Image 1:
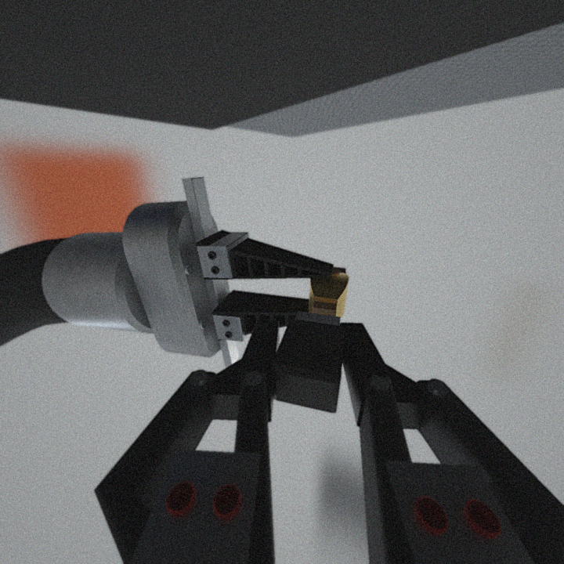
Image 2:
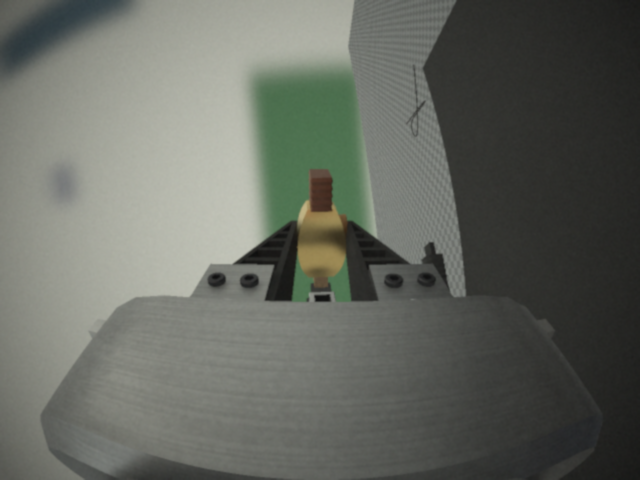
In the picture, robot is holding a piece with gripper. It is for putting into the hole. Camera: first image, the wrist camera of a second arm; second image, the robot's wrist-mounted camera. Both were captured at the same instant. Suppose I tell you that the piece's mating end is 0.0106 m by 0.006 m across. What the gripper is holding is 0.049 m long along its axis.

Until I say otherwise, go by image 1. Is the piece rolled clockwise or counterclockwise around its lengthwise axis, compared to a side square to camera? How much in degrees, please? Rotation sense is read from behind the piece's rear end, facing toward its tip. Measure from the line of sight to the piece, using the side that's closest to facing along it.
clockwise, 5.1 degrees
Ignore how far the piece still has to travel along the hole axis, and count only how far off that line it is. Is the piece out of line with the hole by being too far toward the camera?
No
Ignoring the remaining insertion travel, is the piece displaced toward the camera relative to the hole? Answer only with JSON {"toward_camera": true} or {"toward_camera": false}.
{"toward_camera": false}
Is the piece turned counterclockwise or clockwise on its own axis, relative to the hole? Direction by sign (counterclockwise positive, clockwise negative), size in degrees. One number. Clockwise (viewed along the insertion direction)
0.3
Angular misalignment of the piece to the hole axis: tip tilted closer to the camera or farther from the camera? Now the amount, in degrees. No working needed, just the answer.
closer, 0.2 degrees
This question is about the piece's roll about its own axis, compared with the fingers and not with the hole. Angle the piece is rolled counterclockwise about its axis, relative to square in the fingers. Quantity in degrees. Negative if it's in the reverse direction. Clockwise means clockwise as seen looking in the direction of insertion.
4.8
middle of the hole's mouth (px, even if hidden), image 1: [317, 326]
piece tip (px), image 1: [323, 314]
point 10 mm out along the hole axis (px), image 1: [320, 313]
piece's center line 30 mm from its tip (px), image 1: [329, 285]
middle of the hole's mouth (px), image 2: [323, 302]
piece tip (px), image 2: [320, 281]
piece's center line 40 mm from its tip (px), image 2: [320, 196]
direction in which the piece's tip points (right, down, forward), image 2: [0.00, 0.91, 0.42]
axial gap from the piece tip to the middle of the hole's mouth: 12 mm
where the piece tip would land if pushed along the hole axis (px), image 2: [320, 300]
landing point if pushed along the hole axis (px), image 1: [320, 329]
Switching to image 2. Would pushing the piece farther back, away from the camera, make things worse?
Yes
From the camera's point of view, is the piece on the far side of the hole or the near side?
The far side
